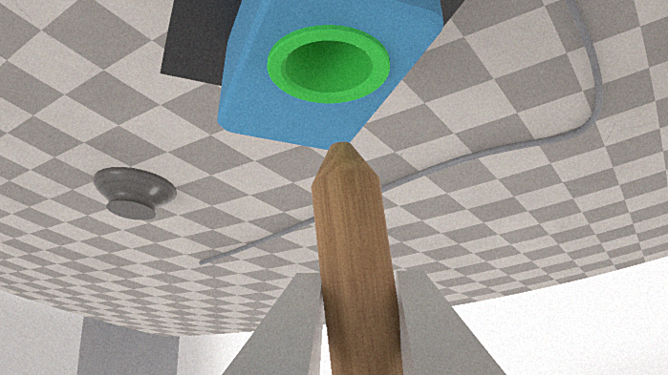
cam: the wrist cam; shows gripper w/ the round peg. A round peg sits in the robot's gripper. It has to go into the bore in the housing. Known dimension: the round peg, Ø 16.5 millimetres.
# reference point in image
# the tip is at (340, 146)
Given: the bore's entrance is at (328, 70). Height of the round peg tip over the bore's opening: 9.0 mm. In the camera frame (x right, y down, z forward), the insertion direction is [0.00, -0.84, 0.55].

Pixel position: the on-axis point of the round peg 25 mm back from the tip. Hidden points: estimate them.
(353, 244)
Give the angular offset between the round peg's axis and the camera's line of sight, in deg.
67
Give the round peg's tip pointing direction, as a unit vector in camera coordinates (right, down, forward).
[-0.11, -0.88, 0.47]
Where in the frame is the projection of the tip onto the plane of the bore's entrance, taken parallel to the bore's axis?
(340, 115)
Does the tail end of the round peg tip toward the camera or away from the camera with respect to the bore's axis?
away
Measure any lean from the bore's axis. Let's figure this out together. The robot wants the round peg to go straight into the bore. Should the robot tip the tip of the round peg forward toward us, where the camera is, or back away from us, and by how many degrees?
Back away from us, 5 degrees.
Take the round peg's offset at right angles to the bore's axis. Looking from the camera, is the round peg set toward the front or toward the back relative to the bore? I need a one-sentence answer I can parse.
It is set toward the back.
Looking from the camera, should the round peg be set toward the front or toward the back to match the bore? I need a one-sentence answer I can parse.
It should be set toward the front.
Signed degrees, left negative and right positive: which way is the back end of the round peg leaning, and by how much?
+6°
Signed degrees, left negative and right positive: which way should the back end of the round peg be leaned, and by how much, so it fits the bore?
-6°
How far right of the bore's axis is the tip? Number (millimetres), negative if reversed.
3
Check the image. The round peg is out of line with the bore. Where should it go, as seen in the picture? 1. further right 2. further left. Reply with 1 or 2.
2
